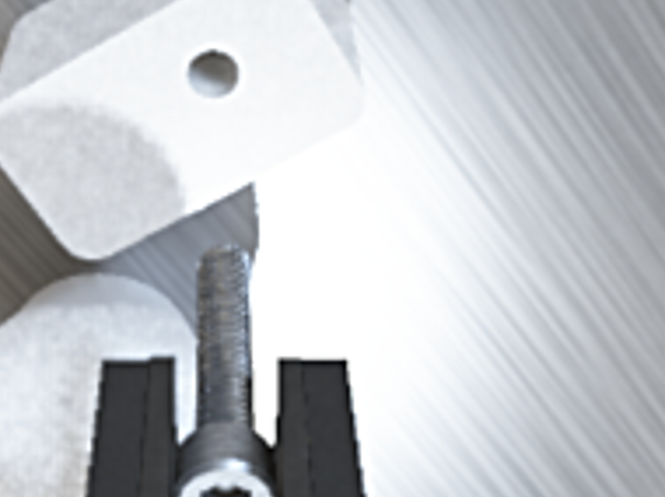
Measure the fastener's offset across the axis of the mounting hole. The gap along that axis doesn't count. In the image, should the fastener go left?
Yes
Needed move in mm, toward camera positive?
5.4 mm
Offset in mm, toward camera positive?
-5.4 mm
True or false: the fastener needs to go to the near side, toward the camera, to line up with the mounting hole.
True
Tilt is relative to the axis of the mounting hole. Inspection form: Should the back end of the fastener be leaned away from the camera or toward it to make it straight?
The back end should be leaned 5° toward the camera.
